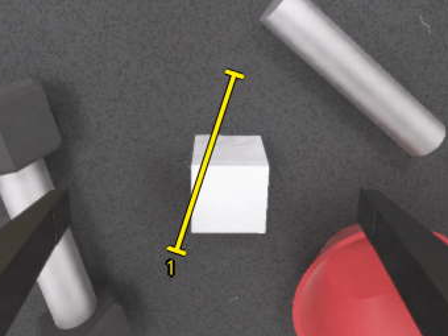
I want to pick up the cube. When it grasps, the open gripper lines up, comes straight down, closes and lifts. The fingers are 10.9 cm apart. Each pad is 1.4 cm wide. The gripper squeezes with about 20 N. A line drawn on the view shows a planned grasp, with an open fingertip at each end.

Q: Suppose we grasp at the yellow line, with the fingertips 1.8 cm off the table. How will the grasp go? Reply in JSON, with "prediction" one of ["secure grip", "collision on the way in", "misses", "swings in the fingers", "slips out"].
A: {"prediction": "secure grip"}
